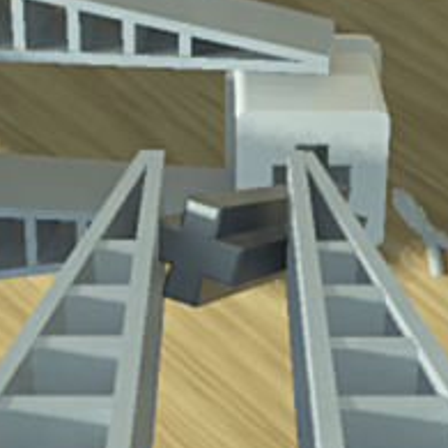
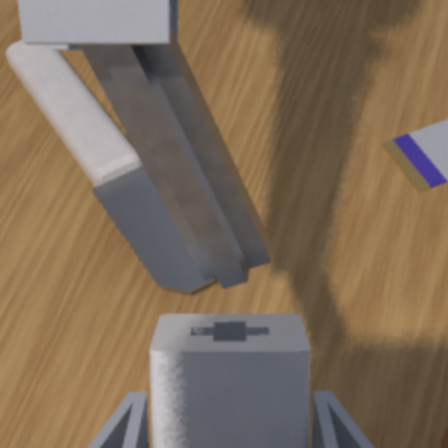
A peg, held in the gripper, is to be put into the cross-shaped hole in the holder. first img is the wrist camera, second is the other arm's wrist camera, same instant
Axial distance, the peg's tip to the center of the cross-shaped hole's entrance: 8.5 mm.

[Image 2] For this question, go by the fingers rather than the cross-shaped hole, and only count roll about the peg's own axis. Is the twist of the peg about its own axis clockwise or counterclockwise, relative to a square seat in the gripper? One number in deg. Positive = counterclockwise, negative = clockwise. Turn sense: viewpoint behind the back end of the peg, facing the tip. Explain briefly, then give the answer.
Across its tip, its midline runs from (207, 275) to (273, 255)
Square in the fingers, that would run from (207, 280) to (272, 250)
So it's rolled about 16° clockwise
So: -16

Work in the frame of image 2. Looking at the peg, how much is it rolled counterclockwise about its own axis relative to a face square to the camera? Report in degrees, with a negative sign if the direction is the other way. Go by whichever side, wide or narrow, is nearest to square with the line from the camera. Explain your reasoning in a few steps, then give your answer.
Across its tip, its midline runs from (207, 275) to (273, 255)
Square to the camera, that would run from (207, 281) to (272, 249)
So it's rolled about 20° clockwise
So: -20

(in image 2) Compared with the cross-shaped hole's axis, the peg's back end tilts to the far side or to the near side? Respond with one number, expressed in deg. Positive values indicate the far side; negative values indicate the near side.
-22

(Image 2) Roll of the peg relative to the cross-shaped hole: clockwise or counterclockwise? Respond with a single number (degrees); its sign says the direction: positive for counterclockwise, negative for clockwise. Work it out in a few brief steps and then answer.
Across its tip, its midline runs from (207, 275) to (273, 255)
Matched to the cross-shaped hole, that would run from (206, 279) to (273, 252)
So it's rolled about 12° clockwise
So: -12

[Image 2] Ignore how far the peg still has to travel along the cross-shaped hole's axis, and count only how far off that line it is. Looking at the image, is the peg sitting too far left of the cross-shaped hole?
No

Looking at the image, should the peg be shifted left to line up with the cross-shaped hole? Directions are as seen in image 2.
Yes

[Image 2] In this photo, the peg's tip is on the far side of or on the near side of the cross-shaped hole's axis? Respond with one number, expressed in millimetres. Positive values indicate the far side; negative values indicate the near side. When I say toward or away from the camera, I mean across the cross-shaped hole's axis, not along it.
1.8

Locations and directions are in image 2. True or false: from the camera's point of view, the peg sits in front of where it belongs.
False

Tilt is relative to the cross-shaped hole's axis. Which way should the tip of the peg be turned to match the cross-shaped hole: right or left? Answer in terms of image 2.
Left

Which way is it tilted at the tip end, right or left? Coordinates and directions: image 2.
right
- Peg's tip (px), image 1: (329, 219)
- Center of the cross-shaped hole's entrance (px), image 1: (311, 180)
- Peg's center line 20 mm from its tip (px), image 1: (282, 230)
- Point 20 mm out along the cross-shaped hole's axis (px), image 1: (321, 256)
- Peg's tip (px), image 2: (239, 265)
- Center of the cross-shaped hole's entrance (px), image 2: (230, 331)
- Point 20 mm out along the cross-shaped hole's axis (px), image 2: (229, 179)
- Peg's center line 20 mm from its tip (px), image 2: (175, 137)
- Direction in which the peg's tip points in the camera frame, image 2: [0.39, 0.75, 0.54]
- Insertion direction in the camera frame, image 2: [0.00, 0.97, 0.24]
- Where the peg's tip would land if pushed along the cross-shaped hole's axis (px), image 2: (239, 327)
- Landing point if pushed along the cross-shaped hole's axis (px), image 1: (324, 189)

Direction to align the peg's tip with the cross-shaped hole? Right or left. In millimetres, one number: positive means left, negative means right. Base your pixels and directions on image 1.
1.6

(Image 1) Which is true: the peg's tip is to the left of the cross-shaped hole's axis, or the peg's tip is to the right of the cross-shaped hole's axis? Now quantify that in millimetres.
1.6 mm right
